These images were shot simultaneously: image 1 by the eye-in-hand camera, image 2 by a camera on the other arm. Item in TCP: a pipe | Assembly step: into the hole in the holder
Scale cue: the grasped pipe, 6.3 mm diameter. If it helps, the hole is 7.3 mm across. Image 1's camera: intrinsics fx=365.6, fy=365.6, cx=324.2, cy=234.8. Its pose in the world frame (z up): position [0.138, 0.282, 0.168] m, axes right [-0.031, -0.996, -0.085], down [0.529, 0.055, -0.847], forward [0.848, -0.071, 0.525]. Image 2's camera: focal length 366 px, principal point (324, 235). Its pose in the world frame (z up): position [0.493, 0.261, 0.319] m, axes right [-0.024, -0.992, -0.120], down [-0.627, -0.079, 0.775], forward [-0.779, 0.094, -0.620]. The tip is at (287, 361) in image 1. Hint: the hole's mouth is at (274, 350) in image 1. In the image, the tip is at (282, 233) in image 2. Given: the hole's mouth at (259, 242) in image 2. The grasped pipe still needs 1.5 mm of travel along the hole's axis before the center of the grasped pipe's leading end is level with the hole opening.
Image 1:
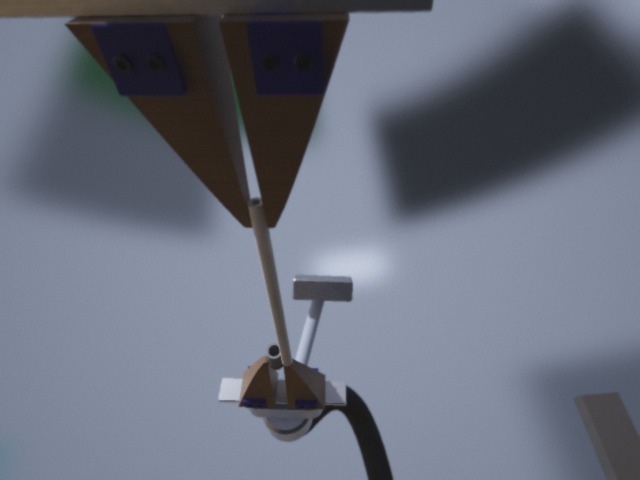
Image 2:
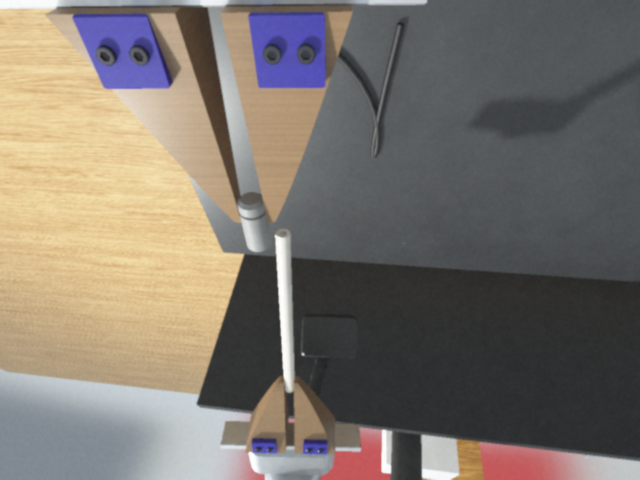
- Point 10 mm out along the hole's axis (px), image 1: (272, 344)
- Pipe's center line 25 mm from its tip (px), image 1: (283, 340)
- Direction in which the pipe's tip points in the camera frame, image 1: [0.02, 0.71, 0.71]
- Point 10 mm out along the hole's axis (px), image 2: (262, 258)
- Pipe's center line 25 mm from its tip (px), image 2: (284, 274)
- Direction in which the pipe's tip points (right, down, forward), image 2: [0.04, -0.78, -0.62]
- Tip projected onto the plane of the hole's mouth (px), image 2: (282, 230)
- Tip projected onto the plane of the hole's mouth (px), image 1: (287, 362)
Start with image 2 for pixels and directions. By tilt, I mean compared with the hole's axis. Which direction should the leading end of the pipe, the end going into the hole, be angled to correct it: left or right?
left
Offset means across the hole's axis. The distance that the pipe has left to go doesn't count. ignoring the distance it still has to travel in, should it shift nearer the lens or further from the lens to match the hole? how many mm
nearer the lens, 4.7 mm
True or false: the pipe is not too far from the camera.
False
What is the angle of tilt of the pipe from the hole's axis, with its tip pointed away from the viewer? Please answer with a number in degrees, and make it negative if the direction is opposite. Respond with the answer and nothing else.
6.7
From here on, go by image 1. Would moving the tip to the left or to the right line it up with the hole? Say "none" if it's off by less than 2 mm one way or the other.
Left
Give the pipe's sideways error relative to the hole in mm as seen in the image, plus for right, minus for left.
+6.5 mm
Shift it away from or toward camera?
Away
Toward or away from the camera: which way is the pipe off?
Toward the camera
